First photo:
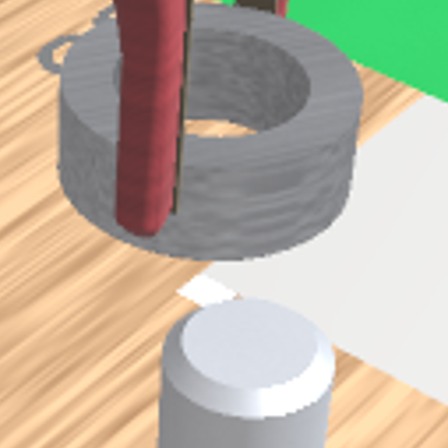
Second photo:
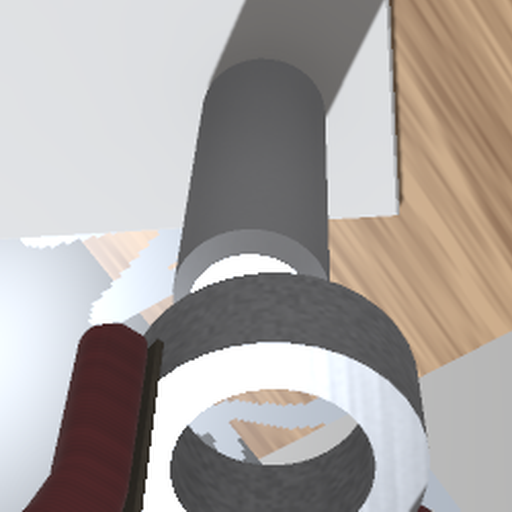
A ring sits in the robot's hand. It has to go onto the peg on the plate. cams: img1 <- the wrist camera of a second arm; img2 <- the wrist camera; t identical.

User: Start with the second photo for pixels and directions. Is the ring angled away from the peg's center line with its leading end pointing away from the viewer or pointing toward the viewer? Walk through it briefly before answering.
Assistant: If it were straight, the ring would be seen about 39° from end-on
It's seen about 40° from end-on
Its rear end leans 40 - 39 = 1° away from the viewer, so its leading end points toward the viewer
Answer: toward
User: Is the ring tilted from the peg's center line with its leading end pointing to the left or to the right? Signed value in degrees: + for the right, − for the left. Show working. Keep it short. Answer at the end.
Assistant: Leading end at (273, 391)
10 mm back along its center line: (272, 467)
If it were straight, that would be at (270, 464)
The difference has a component of 2.1 px to the right
At about 11.23 px/mm, that's 2.1 / 11.23 = 0.2 mm
Its rear end leans asin(0.2 / 10) = 1° that way, so its leading end points to the left
Answer: -1
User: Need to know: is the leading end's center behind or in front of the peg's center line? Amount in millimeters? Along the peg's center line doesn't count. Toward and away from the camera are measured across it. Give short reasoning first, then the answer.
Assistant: The second photo: leading end at (273, 391), peg at (250, 307)
The first photo: leading end at (204, 172), peg at (249, 342)
Let g be the gap along the axis, d the offset away from the second photo's camera, and s the offset to the right in the second photo
s ≈ 2.8 mm
In the second photo it looks 7.7 mm out along the axis: 0.58 g + 0.82 d - 0.01 s = 7.7
In the first photo it looks -5.6 mm across the axis (right is positive): 0.93 d - 0.36 s = -5.6
Solving: g = 20.3 mm, d = -4.9 mm
Answer: 4.9 mm in front
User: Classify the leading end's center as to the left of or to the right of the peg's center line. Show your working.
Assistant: Leading end at (273, 391), peg at (250, 307)
Gap along the axis ≈ 20.4 mm
Pushed straight on, it lands at (277, 271)
Its miss has a component of 25.0 px to the right
Scale that way ≈ 9.02 px/mm
Offset = 25.0 / 9.02 = 2.8 mm
Answer: right
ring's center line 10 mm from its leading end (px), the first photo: (211, 84)
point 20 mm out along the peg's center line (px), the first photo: (262, 186)
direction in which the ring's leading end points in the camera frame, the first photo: [-0.06, 0.78, 0.62]
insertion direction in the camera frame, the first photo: [-0.04, 0.77, 0.64]
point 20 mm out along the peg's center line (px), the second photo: (242, 428)
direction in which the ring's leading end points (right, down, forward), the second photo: [-0.03, -0.40, 0.91]
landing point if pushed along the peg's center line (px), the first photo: (194, 332)
